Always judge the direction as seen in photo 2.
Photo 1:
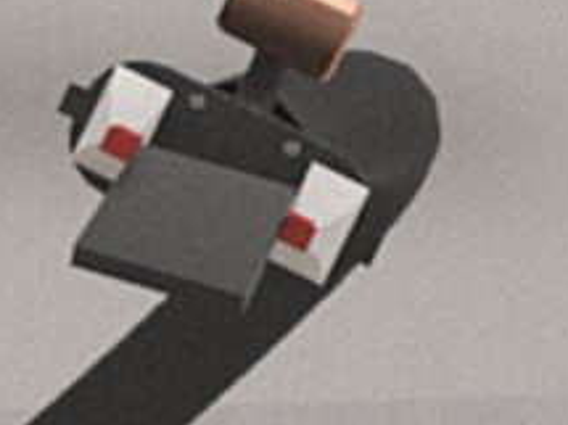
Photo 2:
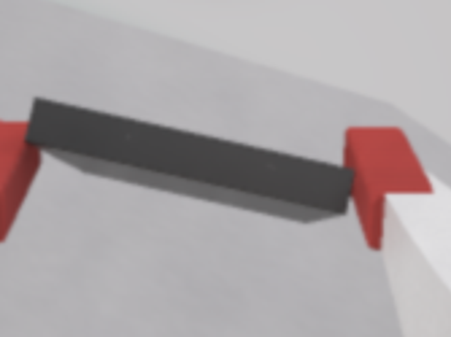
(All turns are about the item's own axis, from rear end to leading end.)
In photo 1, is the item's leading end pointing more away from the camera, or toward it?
toward

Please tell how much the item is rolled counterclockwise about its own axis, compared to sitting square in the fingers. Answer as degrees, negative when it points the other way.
-11.9

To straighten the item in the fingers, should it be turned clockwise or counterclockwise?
counterclockwise
